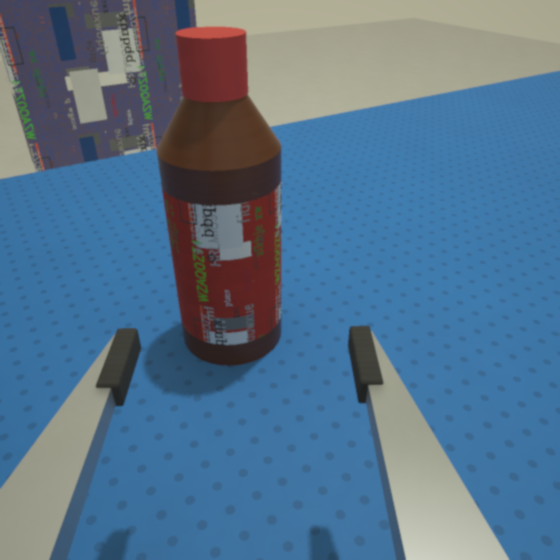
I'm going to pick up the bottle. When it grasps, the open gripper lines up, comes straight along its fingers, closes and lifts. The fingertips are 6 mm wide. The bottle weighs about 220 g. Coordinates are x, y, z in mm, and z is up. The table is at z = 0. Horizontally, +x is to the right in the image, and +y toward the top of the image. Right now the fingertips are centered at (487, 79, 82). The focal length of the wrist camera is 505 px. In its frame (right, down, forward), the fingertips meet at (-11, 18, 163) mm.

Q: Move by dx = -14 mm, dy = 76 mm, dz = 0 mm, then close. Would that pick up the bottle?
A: No

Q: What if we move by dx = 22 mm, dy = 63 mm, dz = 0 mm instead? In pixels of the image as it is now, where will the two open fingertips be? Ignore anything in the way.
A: (225, 238) and (382, 237)

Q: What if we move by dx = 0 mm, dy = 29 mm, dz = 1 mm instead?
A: (157, 283) and (339, 281)

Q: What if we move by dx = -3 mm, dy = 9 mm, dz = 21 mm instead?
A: (127, 268) and (342, 266)

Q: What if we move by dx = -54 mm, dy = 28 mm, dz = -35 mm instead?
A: (37, 356) and (202, 354)

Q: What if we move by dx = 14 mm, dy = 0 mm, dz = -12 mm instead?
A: (188, 366) and (388, 363)

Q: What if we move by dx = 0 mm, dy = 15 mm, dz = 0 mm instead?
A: (149, 309) and (343, 307)
